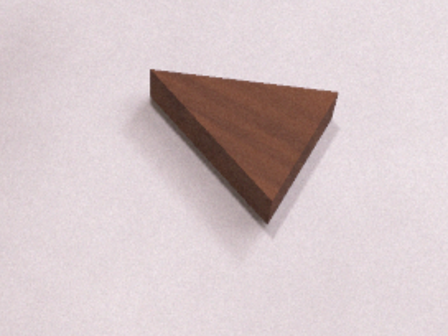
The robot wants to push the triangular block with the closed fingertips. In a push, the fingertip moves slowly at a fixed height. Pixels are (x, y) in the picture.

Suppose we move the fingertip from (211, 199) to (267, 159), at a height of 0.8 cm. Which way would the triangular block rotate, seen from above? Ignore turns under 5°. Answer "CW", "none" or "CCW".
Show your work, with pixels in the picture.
In the picture, it goes mostly right.
The center of mass is at (251, 132). Projected to the push's height, it's at (250, 137).
The push's line passes below the center of mass.
Pushing right, below the center of mass, turns it counterclockwise.
Answer: CCW
